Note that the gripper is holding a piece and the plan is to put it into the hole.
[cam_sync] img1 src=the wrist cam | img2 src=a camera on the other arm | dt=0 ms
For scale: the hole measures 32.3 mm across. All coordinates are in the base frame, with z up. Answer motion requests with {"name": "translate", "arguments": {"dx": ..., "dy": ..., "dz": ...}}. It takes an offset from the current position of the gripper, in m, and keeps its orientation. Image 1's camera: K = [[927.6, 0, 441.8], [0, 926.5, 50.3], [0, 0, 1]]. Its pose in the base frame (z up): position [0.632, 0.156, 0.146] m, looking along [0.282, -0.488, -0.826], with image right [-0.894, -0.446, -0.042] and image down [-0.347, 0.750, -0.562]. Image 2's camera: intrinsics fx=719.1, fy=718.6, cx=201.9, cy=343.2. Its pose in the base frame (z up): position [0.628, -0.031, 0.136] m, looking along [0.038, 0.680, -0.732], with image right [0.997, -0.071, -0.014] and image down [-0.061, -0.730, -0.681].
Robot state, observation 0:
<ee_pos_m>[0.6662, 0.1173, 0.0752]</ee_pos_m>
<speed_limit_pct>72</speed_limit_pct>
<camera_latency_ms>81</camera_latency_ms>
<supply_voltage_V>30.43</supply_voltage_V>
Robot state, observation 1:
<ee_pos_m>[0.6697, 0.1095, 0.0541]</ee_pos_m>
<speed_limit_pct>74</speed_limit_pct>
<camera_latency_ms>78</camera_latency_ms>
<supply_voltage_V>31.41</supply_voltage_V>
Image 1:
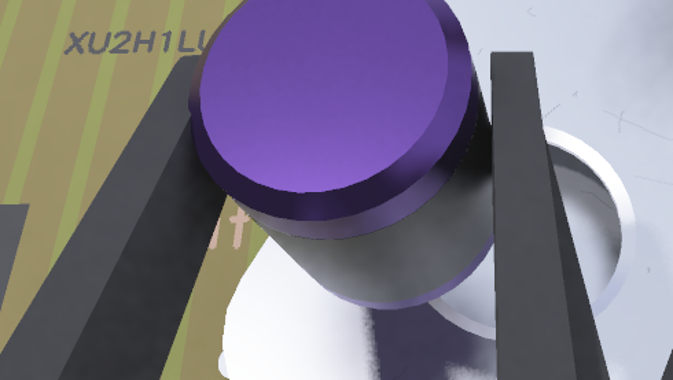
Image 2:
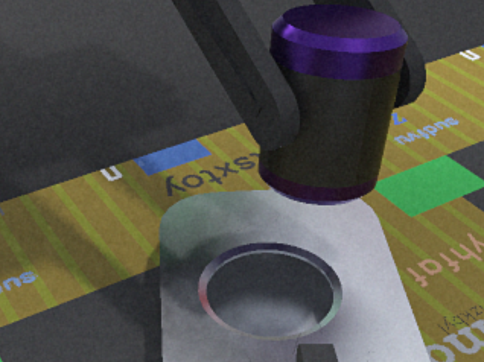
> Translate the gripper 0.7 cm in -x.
{"name": "translate", "arguments": {"dx": -0.0070, "dy": 0.0000, "dz": 0.0000}}
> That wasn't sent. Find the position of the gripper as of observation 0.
[0.6662, 0.1173, 0.0752]
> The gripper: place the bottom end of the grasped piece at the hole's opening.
{"name": "translate", "arguments": {"dx": -0.0117, "dy": -0.0131, "dz": -0.0224}}
